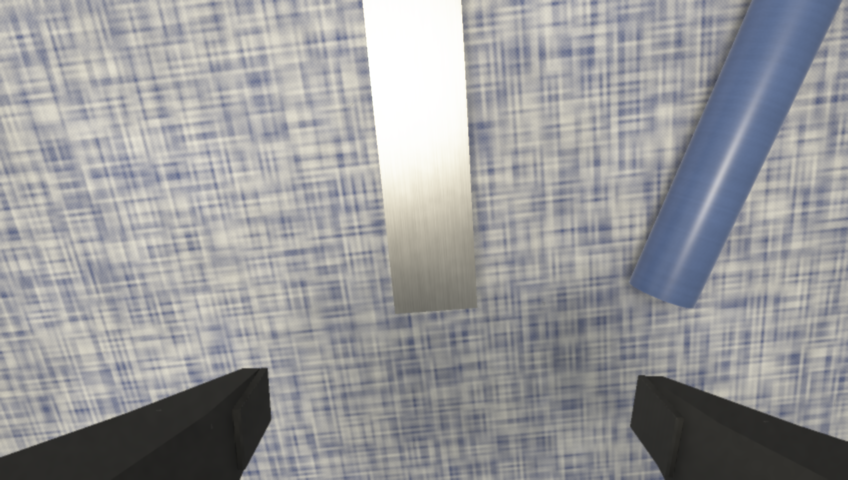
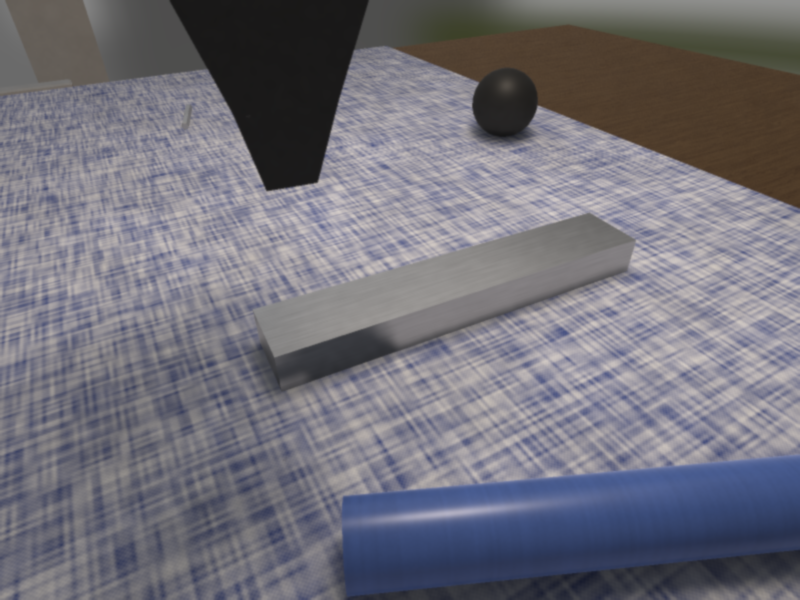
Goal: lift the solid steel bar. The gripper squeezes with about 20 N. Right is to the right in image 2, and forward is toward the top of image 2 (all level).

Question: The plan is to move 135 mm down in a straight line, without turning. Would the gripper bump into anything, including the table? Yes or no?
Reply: Yes
